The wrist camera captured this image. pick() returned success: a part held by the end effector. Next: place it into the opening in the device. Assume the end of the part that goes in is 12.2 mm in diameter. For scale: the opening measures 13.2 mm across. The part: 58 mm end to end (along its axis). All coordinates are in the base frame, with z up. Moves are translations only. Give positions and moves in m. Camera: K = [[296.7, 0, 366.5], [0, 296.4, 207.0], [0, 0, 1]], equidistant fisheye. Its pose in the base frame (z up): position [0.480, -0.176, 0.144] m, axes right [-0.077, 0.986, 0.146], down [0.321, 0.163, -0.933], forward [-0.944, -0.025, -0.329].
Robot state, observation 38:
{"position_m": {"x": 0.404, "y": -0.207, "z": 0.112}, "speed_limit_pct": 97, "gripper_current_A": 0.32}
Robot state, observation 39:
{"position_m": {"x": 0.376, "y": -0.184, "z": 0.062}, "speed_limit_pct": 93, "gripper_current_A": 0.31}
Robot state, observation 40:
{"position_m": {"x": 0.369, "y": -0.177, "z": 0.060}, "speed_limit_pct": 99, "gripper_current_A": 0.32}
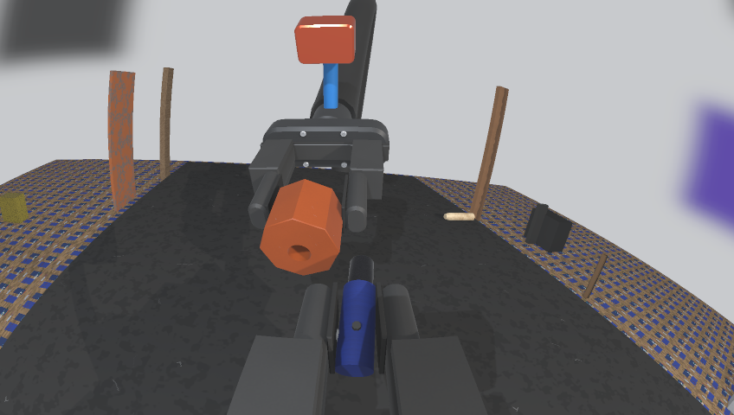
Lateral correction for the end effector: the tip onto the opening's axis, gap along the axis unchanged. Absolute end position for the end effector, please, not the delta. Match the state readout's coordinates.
{"x": 0.371, "y": -0.211, "z": 0.053}
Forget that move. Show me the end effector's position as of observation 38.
{"x": 0.404, "y": -0.207, "z": 0.112}
